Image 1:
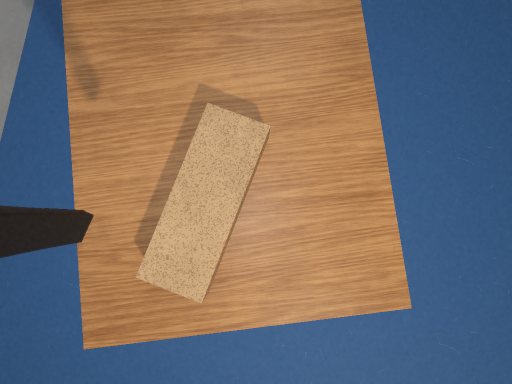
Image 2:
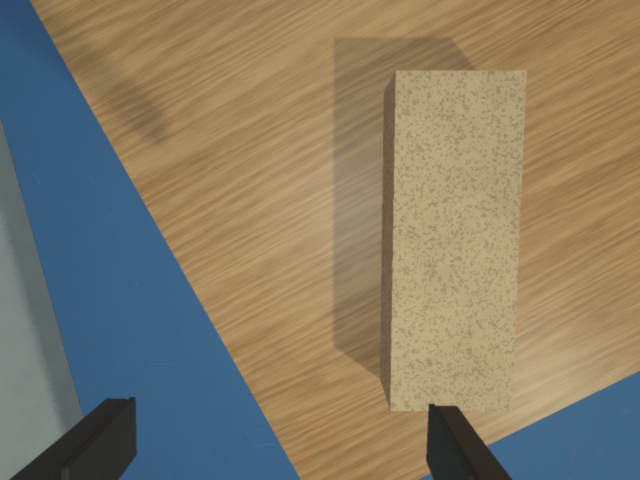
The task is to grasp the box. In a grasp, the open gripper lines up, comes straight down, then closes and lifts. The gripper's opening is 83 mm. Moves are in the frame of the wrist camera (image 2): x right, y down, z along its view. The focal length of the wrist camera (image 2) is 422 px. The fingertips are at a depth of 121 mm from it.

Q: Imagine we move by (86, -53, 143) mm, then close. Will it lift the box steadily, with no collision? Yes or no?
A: Yes

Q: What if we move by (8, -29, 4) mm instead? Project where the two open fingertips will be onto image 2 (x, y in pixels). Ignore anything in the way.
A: (169, 320) and (450, 326)

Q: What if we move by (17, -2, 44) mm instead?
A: (228, 369) and (441, 374)

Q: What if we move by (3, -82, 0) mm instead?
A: (148, 139) and (438, 145)
